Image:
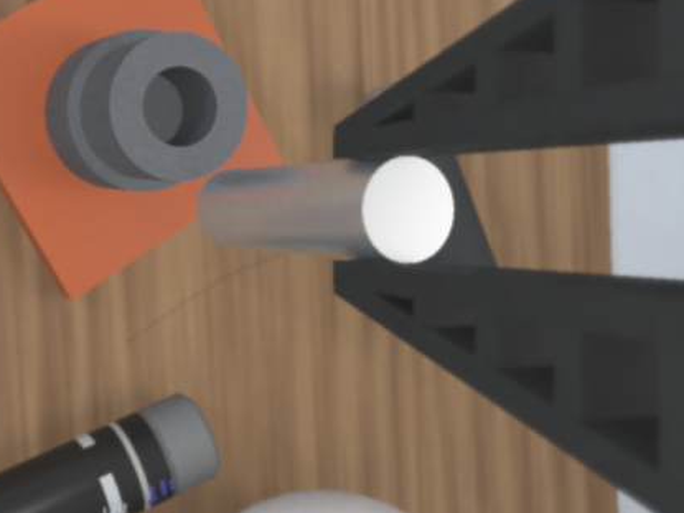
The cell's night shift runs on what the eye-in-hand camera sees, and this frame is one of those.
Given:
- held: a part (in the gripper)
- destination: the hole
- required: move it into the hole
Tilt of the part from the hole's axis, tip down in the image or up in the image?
down
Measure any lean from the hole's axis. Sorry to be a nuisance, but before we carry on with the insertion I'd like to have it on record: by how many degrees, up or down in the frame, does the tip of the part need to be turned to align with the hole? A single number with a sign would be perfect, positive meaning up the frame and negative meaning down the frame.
+2°
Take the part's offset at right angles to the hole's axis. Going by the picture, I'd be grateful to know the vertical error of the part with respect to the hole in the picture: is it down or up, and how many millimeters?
Down, 14.7 mm
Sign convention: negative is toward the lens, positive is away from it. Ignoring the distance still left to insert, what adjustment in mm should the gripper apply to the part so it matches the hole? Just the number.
-3.0
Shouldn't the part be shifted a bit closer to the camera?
Yes
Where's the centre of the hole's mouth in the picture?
[180, 106]
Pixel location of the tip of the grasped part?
[232, 208]
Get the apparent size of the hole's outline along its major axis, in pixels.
81 px
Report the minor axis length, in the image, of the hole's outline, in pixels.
74 px
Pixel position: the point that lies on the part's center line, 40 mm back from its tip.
[394, 209]
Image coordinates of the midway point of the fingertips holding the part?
[357, 209]
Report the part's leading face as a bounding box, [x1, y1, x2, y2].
[196, 169, 267, 247]
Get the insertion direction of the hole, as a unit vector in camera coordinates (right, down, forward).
[-0.36, -0.05, 0.93]
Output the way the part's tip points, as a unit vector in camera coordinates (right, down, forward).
[-0.37, 0.00, 0.93]
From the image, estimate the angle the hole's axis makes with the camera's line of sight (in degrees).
22°
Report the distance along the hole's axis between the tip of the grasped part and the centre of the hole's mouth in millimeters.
12.0 mm
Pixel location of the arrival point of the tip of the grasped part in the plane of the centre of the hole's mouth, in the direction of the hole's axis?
[198, 204]
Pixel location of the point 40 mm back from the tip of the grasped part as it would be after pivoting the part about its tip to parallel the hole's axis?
[391, 225]
